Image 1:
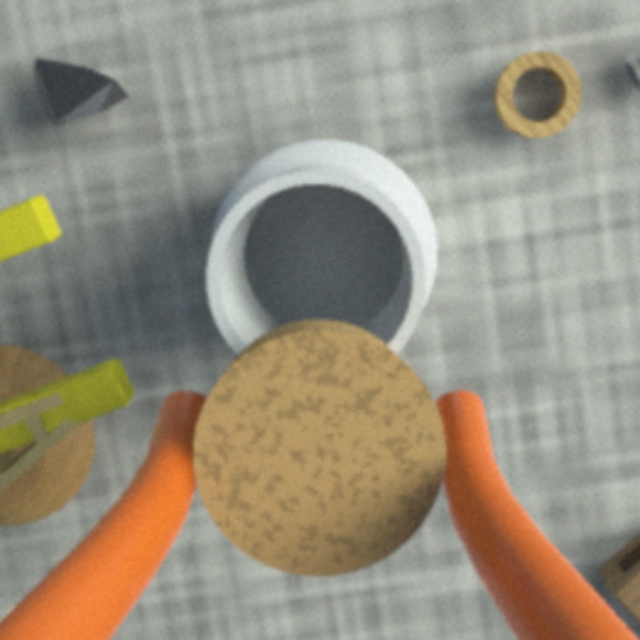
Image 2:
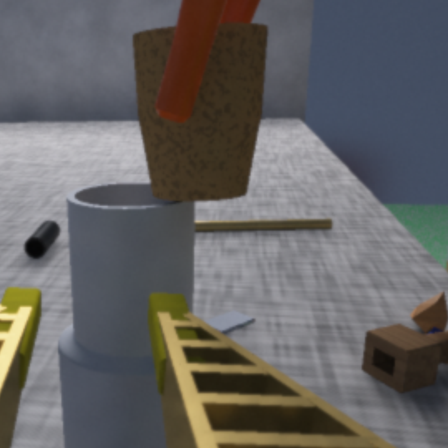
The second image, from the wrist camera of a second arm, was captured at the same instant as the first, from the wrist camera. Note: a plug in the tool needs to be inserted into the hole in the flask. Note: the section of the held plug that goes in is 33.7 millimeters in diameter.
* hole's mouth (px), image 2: [130, 193]
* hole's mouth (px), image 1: [316, 281]
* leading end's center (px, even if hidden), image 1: [314, 398]
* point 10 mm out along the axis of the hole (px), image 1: [314, 288]
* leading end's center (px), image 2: [199, 193]
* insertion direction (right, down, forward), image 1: [0.00, -0.22, 0.98]
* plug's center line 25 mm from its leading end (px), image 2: [199, 103]
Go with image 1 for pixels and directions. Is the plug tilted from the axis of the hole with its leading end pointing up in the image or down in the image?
down
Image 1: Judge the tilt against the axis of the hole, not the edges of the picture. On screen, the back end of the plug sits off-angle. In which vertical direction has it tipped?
Up
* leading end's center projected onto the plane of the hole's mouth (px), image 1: [315, 397]
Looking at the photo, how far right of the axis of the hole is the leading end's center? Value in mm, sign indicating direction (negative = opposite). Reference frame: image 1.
-0.4
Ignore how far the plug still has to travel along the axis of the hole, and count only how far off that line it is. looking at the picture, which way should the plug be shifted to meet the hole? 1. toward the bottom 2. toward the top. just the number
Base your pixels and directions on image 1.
2
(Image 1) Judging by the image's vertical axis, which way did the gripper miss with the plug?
Down
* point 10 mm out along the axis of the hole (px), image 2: [130, 160]
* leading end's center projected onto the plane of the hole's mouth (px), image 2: [199, 197]
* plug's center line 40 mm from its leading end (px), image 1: [319, 450]
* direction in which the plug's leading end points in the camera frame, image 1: [-0.05, -0.18, 0.98]
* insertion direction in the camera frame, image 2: [0.03, 0.95, 0.32]
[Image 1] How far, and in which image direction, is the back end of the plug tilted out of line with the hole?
3° to the right
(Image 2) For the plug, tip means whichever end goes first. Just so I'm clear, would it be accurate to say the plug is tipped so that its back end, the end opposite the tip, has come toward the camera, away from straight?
No
